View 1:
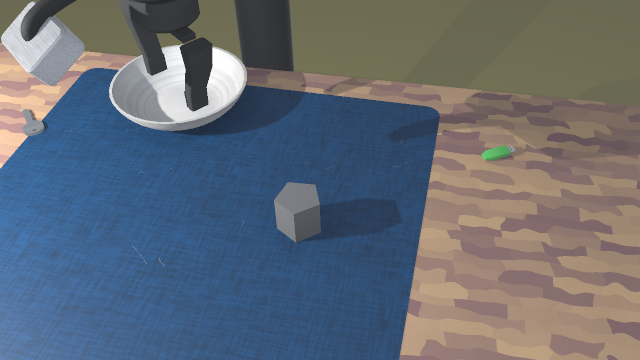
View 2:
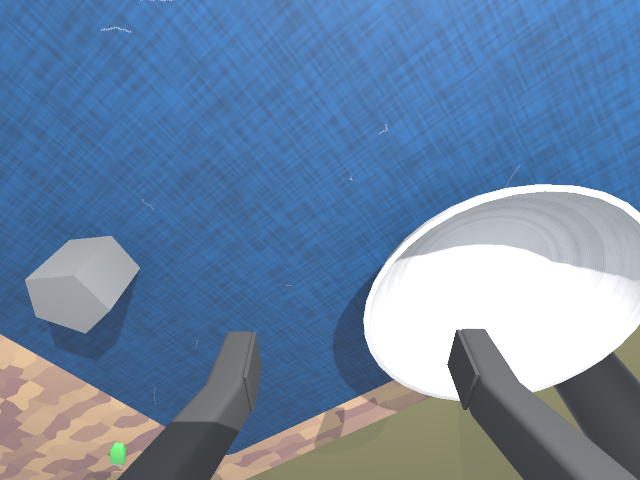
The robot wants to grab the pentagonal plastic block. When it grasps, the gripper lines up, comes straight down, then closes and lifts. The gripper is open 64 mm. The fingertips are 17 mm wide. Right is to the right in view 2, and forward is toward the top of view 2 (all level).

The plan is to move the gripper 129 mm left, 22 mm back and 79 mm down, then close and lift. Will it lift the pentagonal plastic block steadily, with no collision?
Yes.
